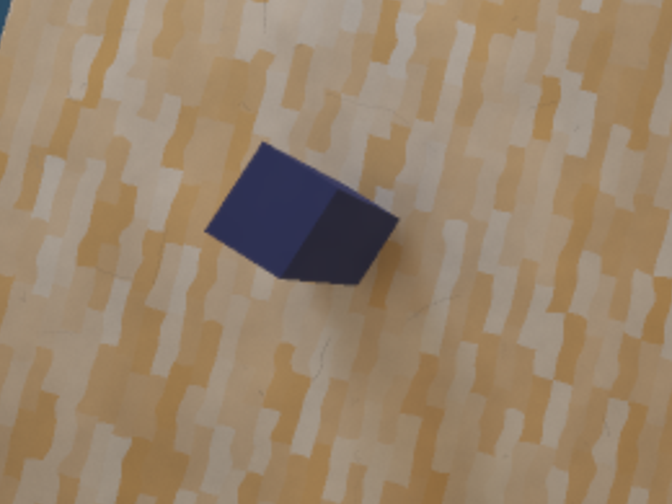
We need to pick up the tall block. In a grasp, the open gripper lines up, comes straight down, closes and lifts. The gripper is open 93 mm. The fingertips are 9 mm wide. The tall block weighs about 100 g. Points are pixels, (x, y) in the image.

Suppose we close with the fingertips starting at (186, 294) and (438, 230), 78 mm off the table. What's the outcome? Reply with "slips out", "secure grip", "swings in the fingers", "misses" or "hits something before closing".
slips out
